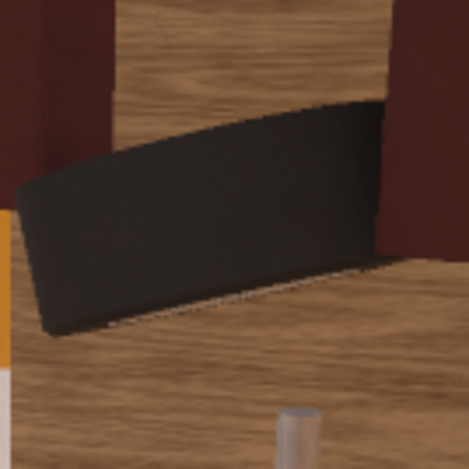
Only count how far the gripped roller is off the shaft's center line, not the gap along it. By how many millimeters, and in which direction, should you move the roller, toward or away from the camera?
12 mm toward the camera
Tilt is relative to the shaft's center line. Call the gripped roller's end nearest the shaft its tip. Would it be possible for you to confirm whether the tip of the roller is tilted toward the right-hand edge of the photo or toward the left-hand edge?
It is tilted toward the right-hand edge.
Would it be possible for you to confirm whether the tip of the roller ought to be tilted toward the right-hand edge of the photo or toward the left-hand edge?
It ought to be tilted toward the left-hand edge.
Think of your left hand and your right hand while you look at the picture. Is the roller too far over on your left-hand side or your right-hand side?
It's too far over on the left-hand side.
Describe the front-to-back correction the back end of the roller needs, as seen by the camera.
Leaning toward the camera
